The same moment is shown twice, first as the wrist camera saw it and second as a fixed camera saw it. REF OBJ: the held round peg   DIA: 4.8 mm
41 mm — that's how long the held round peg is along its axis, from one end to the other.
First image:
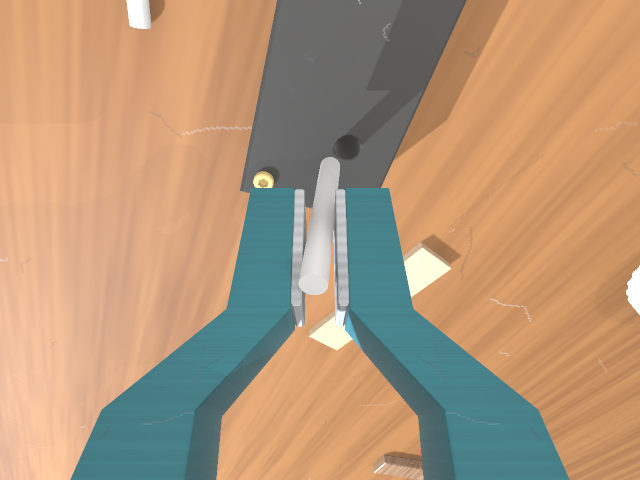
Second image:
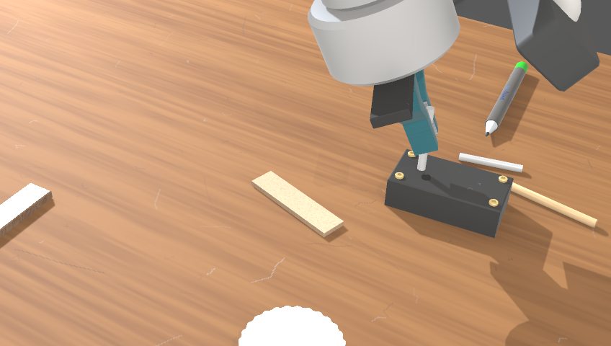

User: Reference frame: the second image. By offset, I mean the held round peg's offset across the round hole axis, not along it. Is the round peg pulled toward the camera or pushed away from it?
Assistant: pushed

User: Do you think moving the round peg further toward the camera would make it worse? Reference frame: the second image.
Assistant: No

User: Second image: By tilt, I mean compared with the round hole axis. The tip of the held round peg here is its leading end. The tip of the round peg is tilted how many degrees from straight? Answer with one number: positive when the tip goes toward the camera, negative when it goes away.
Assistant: +5°

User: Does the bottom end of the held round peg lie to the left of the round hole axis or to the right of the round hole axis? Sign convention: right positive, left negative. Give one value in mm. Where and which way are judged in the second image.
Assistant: -3.8

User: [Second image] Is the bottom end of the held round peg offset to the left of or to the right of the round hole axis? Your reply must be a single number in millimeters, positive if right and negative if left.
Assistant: -3.8

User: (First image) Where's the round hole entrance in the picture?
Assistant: (348, 147)

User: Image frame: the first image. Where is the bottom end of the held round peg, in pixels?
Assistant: (330, 166)

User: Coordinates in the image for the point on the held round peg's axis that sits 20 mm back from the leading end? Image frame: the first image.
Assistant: (323, 212)

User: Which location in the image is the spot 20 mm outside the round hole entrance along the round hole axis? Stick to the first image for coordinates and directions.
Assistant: (353, 191)

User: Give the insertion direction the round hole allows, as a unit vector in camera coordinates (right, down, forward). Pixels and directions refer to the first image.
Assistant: [0.00, -0.63, 0.78]

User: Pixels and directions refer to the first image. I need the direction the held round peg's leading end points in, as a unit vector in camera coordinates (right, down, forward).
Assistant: [0.09, -0.62, 0.78]

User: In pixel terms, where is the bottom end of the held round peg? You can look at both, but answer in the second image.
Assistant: (421, 168)

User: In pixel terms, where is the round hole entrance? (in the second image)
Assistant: (426, 177)

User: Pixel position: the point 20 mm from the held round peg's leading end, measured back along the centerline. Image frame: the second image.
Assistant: (425, 139)

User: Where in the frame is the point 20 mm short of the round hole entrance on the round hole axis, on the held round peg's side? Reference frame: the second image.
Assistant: (431, 149)

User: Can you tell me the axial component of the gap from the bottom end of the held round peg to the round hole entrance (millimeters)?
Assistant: 2.7

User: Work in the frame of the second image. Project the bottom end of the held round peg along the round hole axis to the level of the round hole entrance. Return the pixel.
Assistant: (420, 172)

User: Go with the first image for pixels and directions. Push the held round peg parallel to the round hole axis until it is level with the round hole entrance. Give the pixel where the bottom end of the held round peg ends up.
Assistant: (330, 160)

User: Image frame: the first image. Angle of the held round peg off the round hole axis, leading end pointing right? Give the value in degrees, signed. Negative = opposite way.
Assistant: 5

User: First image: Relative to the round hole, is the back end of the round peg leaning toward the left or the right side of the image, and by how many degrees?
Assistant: Toward the left side, 5 degrees
